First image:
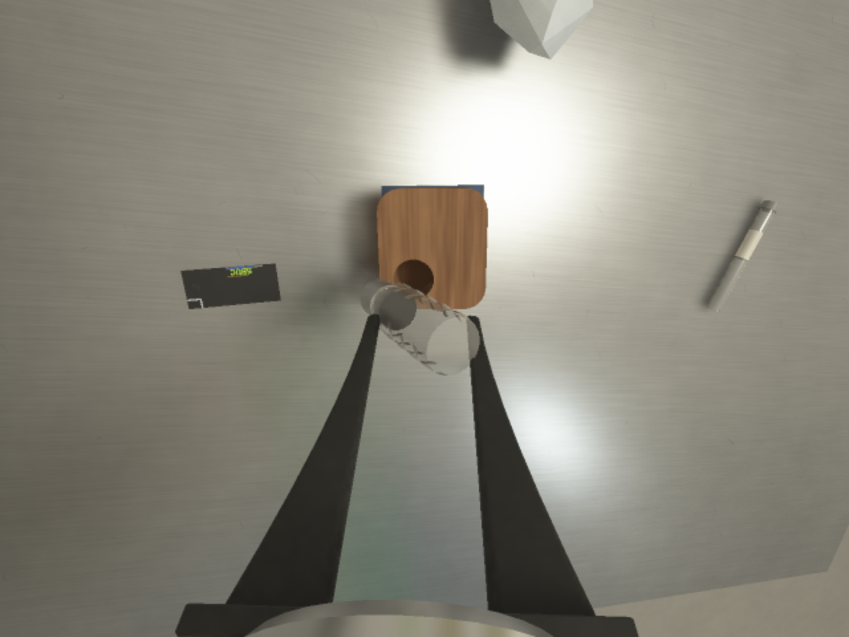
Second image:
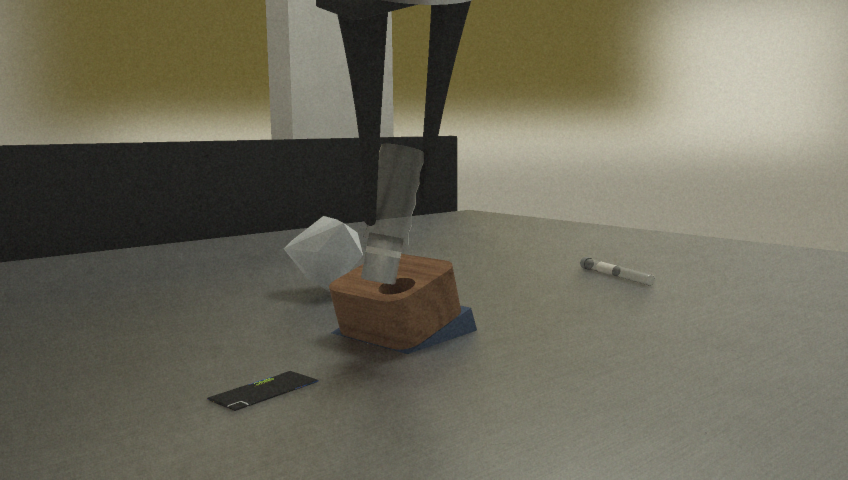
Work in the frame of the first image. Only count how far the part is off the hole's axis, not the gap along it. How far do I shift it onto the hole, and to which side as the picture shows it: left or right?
18.2 mm to the right

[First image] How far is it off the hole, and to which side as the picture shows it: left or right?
18.2 mm to the left

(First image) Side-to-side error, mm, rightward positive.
-18.2 mm

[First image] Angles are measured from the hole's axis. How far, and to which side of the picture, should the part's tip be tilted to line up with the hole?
30.0° to the right

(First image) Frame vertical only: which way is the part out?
Toward the bottom
